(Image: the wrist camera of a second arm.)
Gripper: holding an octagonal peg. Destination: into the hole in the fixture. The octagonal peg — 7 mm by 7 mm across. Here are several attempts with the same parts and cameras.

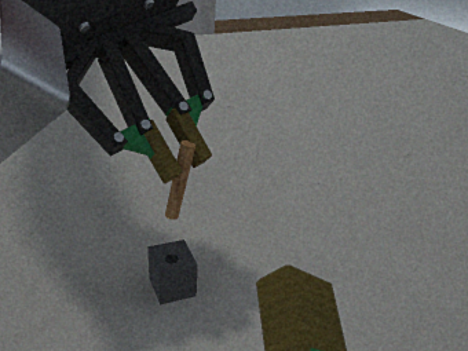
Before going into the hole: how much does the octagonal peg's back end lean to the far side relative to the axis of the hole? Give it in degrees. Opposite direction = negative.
+3.5
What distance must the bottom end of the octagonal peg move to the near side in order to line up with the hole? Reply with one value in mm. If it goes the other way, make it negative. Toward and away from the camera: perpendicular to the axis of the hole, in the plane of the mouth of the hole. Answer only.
+2.7
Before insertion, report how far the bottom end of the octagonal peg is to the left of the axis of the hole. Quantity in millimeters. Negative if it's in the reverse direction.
-0.2
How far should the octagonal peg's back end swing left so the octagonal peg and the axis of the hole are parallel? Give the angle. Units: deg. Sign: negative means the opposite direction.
+11.5
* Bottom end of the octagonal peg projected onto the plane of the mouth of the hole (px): [171, 255]
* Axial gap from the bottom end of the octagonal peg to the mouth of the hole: 28.5 mm

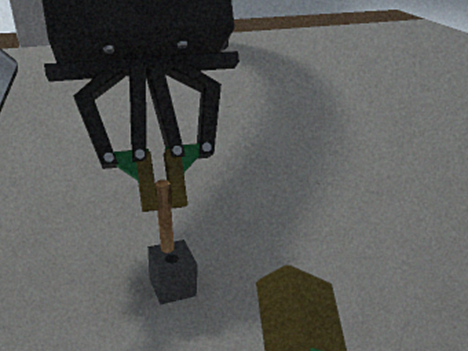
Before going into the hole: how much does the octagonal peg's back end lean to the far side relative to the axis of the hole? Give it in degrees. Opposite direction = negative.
+0.4
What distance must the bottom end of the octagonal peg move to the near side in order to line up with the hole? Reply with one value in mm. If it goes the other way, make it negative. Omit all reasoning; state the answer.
-3.7
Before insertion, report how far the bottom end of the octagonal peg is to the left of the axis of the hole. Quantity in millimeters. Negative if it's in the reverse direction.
+2.2
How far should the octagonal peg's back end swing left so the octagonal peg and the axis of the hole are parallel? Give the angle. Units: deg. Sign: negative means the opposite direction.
-2.9
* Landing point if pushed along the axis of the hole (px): [167, 263]
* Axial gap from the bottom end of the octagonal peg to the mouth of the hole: 10.6 mm

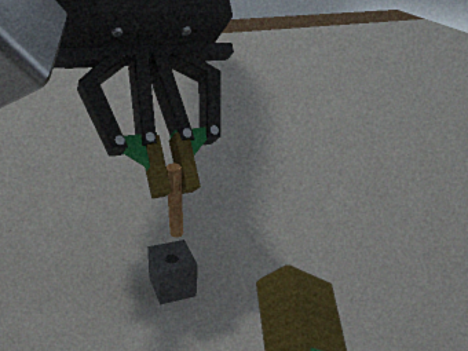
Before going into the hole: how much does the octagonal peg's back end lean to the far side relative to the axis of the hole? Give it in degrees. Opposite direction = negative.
-2.2
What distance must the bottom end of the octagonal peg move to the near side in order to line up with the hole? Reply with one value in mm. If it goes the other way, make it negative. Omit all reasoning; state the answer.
+0.6
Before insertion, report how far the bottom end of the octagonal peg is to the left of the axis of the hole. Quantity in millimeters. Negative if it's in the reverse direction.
-3.0
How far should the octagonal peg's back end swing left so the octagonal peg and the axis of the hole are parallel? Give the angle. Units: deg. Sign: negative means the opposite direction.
-2.4
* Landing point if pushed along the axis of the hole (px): [176, 258]
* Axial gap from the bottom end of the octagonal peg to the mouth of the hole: 18.3 mm

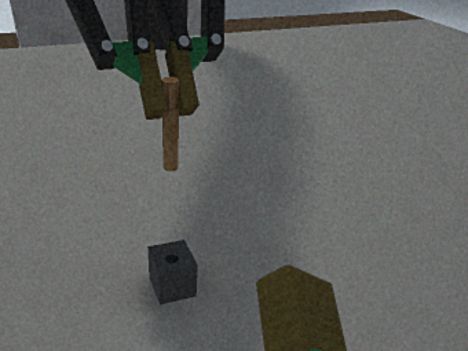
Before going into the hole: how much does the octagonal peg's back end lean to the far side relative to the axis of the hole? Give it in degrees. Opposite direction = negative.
0.0
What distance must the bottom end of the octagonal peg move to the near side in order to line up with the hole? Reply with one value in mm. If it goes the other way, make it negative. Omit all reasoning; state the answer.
0.0
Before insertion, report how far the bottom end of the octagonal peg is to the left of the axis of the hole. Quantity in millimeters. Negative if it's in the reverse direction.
0.0
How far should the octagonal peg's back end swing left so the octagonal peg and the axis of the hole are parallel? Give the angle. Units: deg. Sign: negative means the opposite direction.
0.0
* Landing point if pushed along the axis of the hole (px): [171, 258]
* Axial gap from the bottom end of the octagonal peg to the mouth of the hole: 59.6 mm
